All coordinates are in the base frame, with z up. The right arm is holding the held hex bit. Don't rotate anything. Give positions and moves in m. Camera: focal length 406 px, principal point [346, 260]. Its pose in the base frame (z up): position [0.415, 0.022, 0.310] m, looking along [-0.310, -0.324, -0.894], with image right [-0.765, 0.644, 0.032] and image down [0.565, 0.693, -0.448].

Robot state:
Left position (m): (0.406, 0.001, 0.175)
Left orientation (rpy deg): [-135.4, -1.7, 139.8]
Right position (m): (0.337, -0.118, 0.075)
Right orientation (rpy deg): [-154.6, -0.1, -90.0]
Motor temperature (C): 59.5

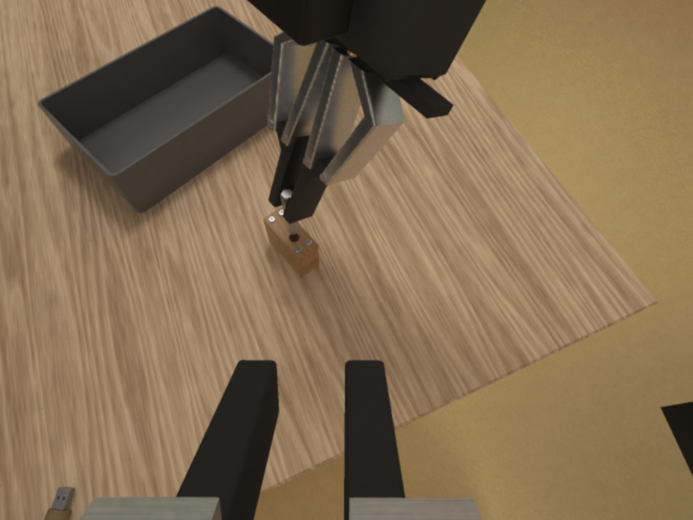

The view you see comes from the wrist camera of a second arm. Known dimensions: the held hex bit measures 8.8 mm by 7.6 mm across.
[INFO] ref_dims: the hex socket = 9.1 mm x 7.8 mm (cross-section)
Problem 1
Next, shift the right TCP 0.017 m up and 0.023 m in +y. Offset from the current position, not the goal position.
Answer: (0.000, 0.023, 0.017)
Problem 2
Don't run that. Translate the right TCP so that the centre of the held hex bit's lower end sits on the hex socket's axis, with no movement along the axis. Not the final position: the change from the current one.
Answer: (0.000, 0.000, 0.000)
